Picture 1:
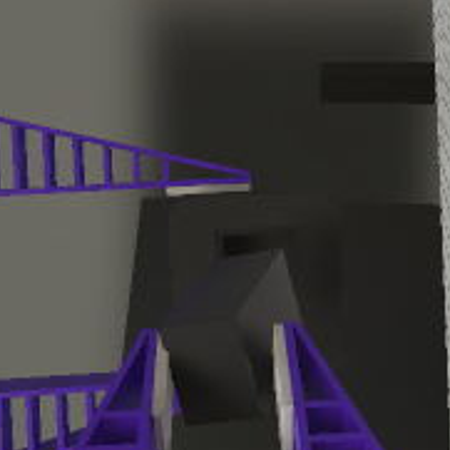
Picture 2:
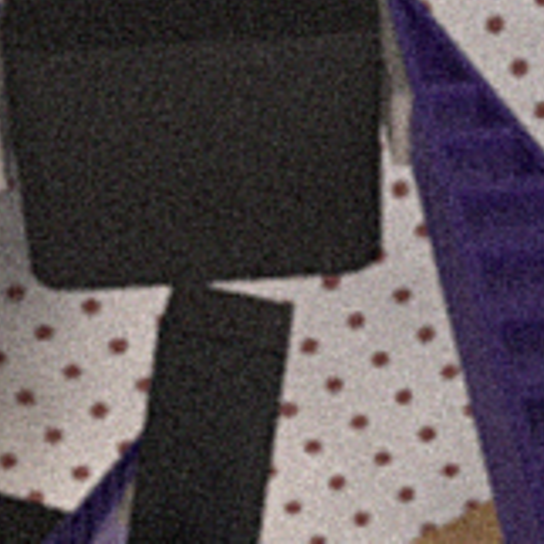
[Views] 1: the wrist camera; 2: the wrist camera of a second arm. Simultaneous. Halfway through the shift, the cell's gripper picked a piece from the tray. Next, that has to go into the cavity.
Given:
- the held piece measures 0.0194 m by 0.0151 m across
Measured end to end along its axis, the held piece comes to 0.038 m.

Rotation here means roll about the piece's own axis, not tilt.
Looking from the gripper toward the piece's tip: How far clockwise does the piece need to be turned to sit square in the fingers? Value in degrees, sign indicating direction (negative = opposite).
12.2
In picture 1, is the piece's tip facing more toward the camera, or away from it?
Away
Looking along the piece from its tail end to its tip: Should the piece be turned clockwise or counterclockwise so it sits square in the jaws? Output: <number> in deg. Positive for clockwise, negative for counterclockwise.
12.2
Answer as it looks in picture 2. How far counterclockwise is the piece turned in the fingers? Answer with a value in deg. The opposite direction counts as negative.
-12.2
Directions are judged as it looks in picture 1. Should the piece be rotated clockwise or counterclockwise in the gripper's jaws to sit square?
Clockwise
